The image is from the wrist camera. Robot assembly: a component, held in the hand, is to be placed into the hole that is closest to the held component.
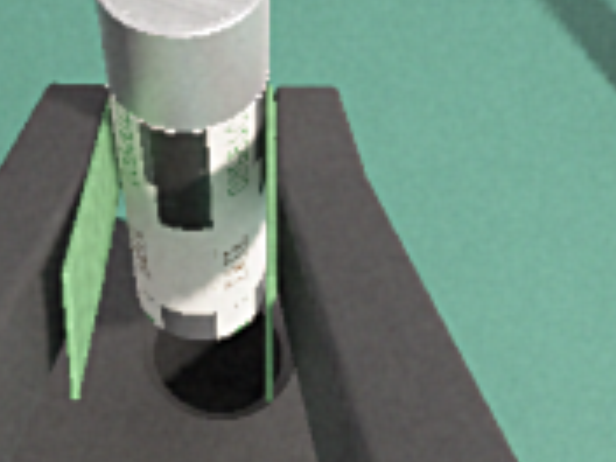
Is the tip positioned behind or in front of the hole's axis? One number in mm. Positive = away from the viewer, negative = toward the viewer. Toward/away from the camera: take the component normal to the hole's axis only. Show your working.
Tip at (201, 283), hole at (219, 346)
Gap along the axis ≈ 20.3 mm
Pushed straight in, it lands at (192, 346)
Its miss has a component of 4.1 px toward the viewer
Scale that way ≈ 5.86 px/mm
Offset = 4.1 / 5.86 = 0.7 mm
Final answer: -0.7
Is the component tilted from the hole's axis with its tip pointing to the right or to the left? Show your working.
Tip at (201, 283)
50 mm back along its center line: (187, 59)
If it were straight, that would be at (231, 64)
The difference has a component of 44.8 px to the left
At about 8.95 px/mm, that's 44.8 / 8.95 = 5.0 mm
Its upper end leans asin(5.0 / 50) = 6° that way, so its tip points to the right
Final answer: right
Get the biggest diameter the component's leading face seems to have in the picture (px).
128 px
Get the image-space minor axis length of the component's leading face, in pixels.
111 px
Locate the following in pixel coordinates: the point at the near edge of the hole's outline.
(210, 407)
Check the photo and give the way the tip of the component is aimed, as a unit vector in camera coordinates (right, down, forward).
[-0.02, 0.61, 0.79]
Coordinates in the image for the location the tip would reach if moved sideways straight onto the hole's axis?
(230, 283)
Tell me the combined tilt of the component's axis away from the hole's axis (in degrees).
6 degrees
